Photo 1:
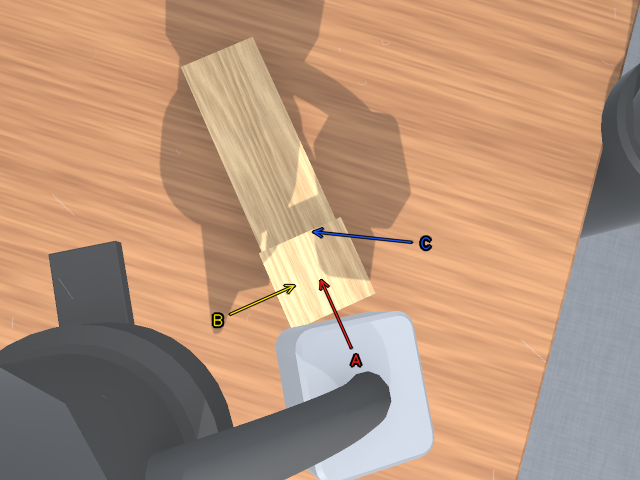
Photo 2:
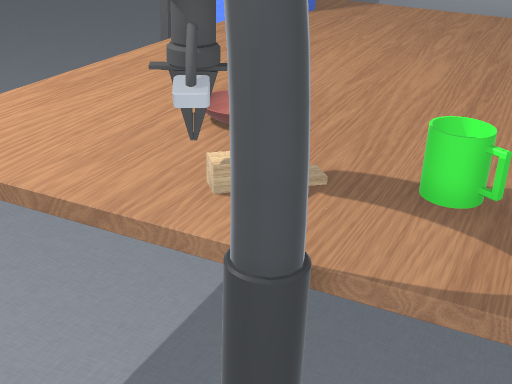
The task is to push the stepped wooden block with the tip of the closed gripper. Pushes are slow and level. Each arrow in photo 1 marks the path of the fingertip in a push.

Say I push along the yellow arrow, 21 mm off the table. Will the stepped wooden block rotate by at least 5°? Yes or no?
Yes

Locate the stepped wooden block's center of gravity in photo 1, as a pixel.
(290, 215)
